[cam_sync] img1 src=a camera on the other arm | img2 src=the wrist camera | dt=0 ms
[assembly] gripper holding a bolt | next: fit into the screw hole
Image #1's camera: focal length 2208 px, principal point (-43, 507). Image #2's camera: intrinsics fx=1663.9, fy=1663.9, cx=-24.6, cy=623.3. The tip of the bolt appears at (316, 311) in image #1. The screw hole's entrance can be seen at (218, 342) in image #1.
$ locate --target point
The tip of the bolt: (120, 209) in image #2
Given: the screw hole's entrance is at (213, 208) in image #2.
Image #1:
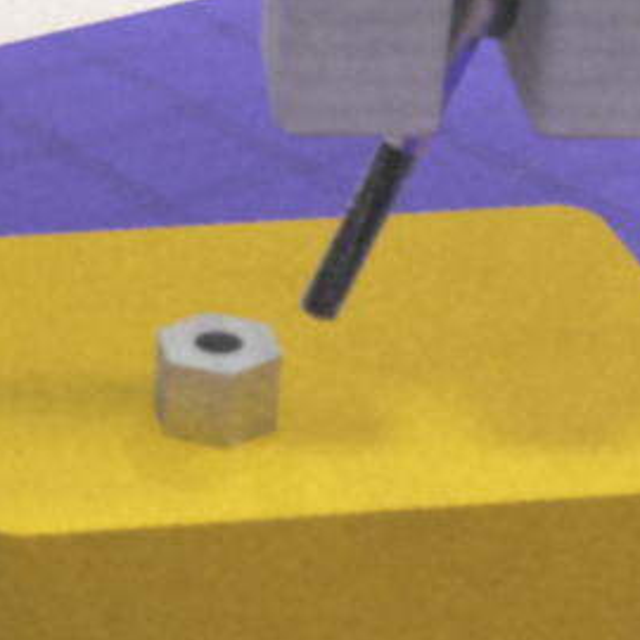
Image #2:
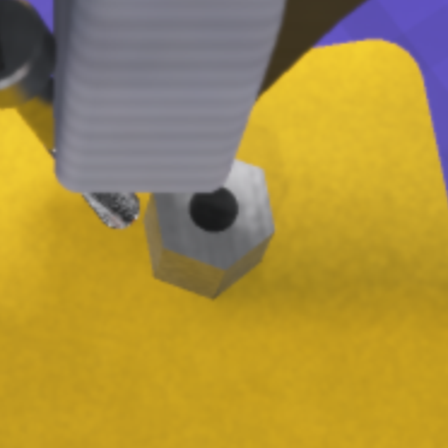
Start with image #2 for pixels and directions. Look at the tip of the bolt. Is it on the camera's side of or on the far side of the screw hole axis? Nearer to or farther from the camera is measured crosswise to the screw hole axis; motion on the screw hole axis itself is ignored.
camera's side
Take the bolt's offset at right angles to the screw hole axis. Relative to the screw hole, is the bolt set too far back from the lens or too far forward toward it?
Too far forward toward the lens, 3 mm.
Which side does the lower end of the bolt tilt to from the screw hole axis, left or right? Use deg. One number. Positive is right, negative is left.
+20.0
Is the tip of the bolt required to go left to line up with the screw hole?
no
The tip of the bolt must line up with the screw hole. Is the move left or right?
right
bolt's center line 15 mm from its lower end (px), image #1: (411, 127)
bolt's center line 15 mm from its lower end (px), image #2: (54, 121)
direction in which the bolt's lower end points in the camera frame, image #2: [0.35, 0.14, 0.92]
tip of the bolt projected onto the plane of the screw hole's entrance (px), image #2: (118, 221)
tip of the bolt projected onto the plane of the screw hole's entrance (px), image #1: (314, 337)
